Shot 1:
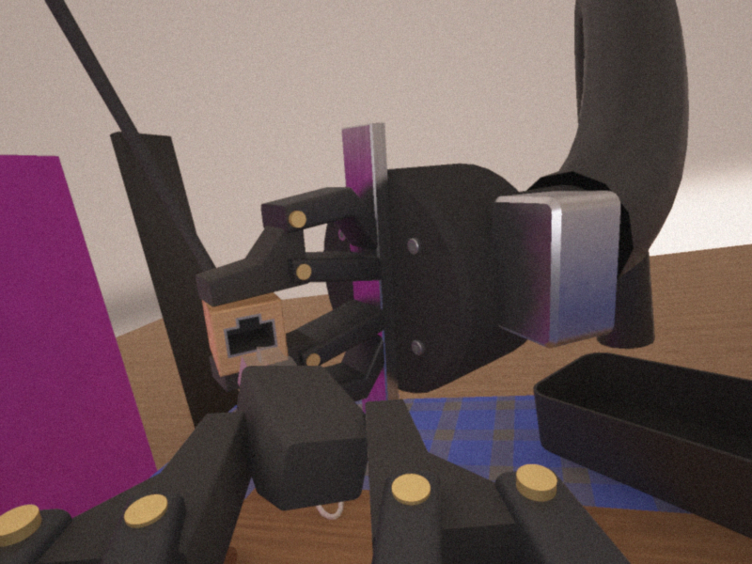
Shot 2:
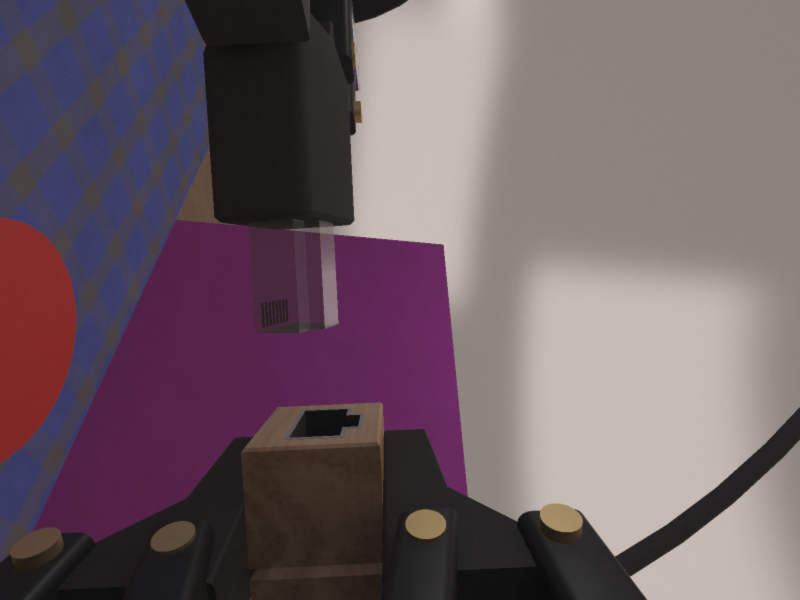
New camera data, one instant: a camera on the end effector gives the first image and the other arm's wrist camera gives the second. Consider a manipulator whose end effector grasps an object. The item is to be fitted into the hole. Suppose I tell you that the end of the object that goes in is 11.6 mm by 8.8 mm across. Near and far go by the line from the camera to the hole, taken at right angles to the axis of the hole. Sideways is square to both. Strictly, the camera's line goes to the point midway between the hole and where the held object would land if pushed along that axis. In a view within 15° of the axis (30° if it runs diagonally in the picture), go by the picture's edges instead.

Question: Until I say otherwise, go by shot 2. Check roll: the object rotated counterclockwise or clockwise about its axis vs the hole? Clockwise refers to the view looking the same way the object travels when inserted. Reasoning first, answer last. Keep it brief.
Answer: Across its leading end, its midline runs from [269, 327] to [324, 327]
Matched to the hole, that would run from [266, 328] to [327, 326]
So it's rolled about 15° clockwise
So: Clockwise

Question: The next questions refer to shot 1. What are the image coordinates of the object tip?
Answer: [264, 368]

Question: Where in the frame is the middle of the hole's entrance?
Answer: [251, 338]

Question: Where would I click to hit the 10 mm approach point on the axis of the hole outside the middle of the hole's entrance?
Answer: [259, 351]

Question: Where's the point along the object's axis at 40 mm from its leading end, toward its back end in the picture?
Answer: [321, 464]

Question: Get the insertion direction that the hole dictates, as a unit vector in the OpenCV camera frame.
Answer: [-0.44, -0.21, 0.87]

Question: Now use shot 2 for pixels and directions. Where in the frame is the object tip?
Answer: [296, 327]

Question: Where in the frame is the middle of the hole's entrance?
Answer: [321, 422]

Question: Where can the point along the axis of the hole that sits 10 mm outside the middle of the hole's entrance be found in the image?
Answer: [317, 355]

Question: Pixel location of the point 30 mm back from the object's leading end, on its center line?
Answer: [284, 116]

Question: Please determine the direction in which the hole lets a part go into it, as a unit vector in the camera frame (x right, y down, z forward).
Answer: [0.04, 1.00, 0.07]

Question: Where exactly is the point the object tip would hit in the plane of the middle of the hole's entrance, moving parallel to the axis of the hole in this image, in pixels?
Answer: [302, 422]

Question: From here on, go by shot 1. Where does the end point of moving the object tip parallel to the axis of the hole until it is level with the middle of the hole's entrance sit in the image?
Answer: [252, 348]
